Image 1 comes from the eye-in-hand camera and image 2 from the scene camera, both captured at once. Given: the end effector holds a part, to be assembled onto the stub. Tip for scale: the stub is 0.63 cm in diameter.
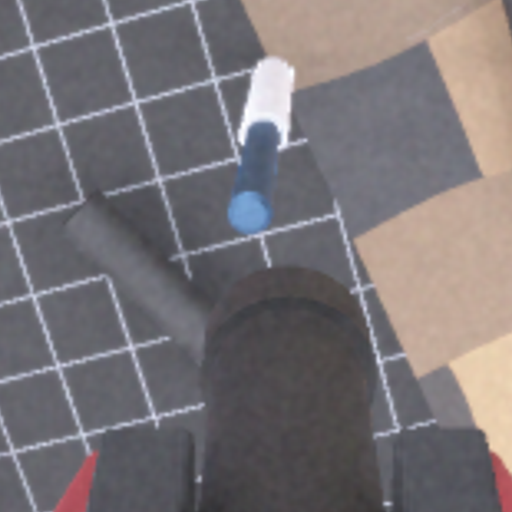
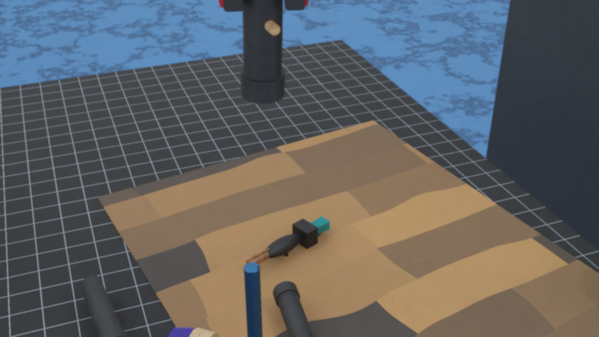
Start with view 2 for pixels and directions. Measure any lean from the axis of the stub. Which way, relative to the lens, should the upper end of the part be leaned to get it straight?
Away from the lens
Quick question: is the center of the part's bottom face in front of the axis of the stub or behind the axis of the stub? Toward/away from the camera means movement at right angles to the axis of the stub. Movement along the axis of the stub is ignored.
behind
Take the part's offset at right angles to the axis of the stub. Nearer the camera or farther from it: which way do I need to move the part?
Nearer the camera.
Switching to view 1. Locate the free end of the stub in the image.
x=249, y=214
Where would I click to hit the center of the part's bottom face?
x=287, y=343
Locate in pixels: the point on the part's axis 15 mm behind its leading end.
x=289, y=413
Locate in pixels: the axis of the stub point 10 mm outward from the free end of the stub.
x=246, y=234
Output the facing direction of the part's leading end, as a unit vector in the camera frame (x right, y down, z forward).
[-0.01, -0.35, 0.94]
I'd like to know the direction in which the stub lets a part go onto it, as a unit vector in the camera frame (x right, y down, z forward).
[0.01, -0.32, 0.95]
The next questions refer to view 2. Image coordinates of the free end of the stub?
x=251, y=265
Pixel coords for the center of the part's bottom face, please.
x=262, y=94
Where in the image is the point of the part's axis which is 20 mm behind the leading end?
x=262, y=39
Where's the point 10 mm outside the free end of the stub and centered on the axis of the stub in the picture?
x=250, y=245
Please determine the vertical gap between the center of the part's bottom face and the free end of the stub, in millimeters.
69.3 mm
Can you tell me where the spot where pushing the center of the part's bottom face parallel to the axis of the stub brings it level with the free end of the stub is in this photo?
x=267, y=254
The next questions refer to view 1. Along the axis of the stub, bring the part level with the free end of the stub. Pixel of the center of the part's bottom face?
x=296, y=169
